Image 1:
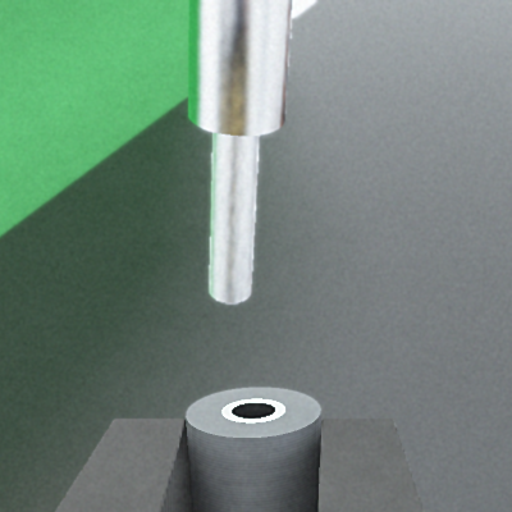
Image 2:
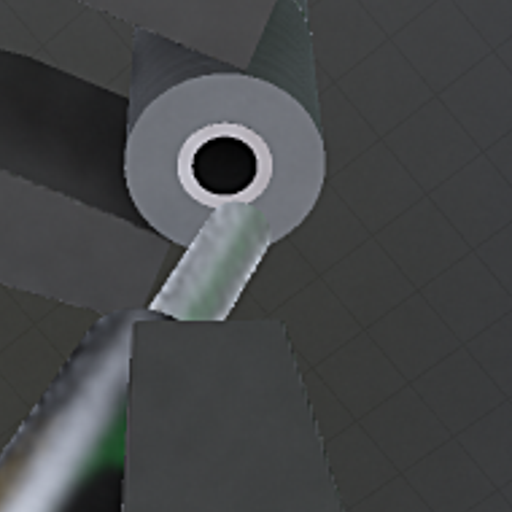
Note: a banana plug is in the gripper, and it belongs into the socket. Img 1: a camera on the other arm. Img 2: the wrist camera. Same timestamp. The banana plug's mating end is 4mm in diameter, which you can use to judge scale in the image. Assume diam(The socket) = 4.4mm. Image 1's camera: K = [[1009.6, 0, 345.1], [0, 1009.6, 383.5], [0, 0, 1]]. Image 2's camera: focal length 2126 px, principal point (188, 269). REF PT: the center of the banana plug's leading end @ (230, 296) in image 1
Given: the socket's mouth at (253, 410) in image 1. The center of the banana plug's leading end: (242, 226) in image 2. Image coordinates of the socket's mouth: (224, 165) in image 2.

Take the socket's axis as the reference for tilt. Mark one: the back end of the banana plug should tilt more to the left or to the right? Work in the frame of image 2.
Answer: right

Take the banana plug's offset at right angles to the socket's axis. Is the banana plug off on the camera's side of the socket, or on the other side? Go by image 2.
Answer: the camera's side

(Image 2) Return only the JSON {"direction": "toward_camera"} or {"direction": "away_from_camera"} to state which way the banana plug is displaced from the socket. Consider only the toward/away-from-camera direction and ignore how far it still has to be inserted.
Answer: {"direction": "toward_camera"}

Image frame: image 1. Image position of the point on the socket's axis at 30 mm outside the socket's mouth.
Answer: (240, 96)

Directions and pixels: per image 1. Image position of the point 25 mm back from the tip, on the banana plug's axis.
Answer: (239, 33)

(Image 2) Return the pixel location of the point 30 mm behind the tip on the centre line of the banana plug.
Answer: (72, 496)

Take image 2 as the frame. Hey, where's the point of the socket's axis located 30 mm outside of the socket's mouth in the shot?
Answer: (229, 411)

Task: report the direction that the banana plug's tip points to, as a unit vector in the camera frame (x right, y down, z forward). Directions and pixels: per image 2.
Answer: [0.30, -0.46, 0.83]

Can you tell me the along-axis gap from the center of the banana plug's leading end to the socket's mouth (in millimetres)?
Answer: 11.6 mm

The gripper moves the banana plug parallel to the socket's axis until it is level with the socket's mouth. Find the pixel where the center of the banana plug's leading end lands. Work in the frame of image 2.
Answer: (239, 144)

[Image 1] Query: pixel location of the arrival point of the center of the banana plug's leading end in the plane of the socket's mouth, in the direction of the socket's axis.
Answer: (235, 409)

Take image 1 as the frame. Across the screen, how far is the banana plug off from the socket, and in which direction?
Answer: 1.8 mm to the left
